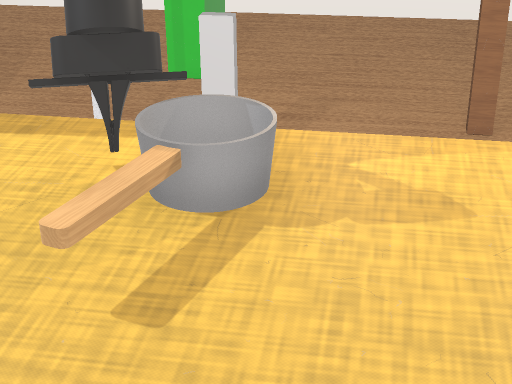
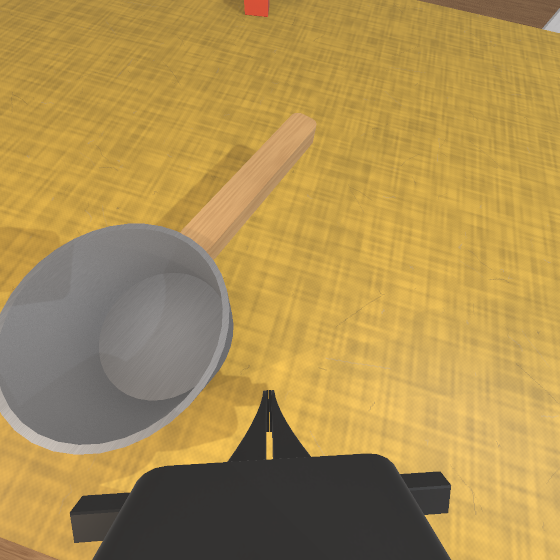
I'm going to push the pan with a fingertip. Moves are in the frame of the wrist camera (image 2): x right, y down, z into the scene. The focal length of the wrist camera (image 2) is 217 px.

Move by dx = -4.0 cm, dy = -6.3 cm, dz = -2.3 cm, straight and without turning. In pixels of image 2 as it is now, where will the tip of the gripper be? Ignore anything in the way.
[194, 300]

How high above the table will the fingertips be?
5.7 cm

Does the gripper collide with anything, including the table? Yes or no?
Yes
